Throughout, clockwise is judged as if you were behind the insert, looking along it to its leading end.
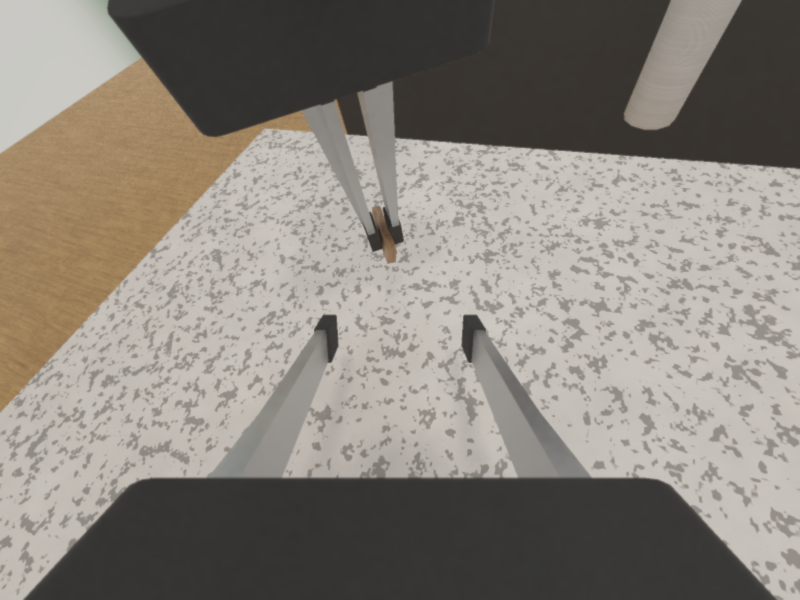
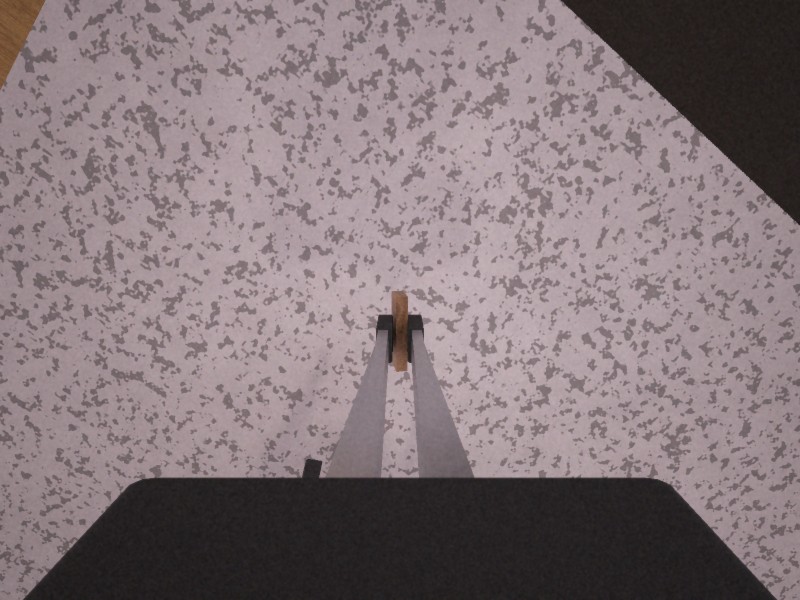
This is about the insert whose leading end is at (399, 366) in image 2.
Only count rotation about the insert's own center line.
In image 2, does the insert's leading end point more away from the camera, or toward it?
Away
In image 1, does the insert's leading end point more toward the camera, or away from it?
Toward
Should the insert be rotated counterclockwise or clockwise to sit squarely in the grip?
Clockwise
